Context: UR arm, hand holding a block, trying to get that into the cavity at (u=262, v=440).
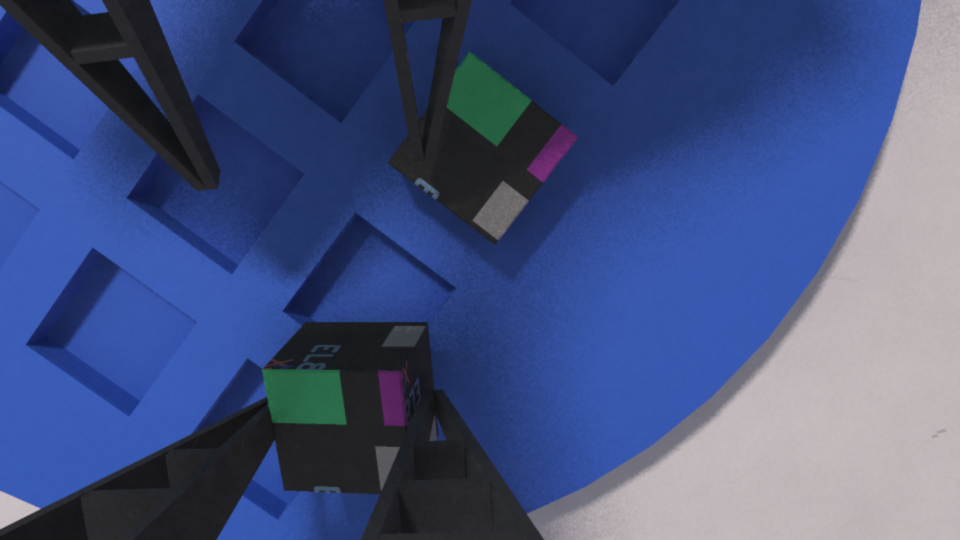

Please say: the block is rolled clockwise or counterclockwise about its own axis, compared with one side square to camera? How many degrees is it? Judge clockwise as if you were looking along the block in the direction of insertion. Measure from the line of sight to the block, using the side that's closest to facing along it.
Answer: counterclockwise, 34°
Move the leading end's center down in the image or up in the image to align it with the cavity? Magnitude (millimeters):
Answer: down, 15.1 mm
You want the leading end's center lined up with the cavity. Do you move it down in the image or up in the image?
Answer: down
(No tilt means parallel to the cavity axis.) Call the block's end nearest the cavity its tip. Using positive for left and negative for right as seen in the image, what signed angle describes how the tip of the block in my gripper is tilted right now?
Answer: -9°
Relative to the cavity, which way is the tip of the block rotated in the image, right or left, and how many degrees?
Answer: Right, 9 degrees
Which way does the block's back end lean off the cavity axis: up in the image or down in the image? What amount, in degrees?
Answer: down, 11°
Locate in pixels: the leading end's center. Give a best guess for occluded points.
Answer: (373, 378)
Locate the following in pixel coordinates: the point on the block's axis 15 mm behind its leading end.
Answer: (349, 418)
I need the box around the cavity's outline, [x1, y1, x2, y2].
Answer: [178, 358, 347, 520]
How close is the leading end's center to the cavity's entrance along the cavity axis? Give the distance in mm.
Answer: 5.9 mm
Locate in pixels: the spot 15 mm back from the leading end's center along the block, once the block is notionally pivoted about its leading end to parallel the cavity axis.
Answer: (361, 404)
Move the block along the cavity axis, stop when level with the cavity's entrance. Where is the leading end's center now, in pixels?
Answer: (377, 369)
